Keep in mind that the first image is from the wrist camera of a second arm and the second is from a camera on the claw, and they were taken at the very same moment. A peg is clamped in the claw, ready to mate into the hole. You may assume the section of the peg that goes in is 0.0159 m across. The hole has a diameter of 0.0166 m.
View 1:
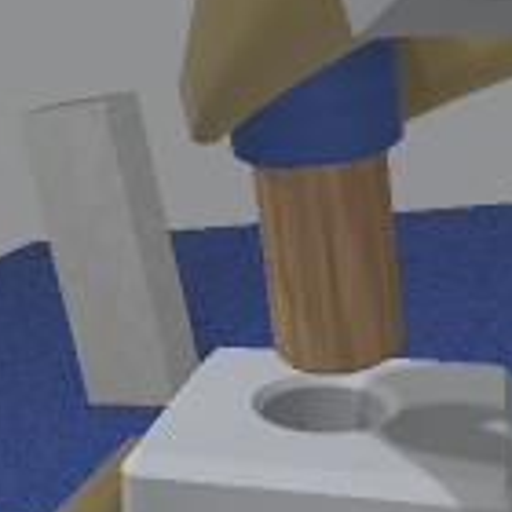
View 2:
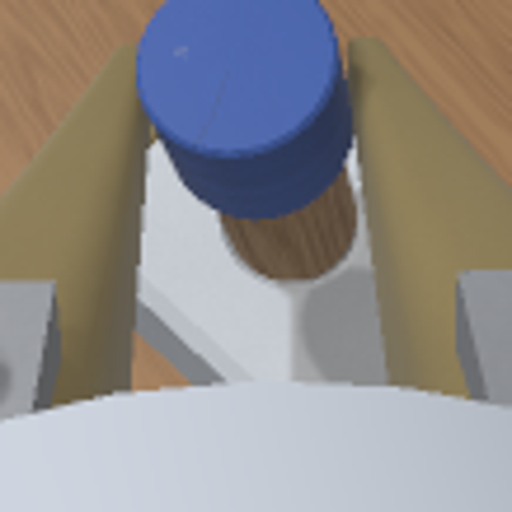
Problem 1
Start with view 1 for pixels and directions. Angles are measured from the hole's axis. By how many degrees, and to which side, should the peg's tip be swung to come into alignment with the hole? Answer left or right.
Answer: 6 degrees, left

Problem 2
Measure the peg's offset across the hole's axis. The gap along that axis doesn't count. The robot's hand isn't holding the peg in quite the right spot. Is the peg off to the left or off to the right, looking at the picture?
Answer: It's off to the right.

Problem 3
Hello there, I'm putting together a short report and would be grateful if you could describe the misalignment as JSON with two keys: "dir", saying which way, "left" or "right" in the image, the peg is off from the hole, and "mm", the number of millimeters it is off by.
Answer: {"dir": "right", "mm": 1.8}

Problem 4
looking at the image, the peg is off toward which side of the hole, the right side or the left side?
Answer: the right side

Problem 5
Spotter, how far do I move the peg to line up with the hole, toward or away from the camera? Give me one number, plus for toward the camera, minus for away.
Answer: -3.4 mm

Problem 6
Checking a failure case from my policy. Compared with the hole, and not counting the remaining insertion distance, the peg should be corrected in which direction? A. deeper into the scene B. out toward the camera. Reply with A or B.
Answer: A

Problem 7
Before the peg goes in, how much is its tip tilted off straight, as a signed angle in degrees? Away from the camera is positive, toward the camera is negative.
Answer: +5°
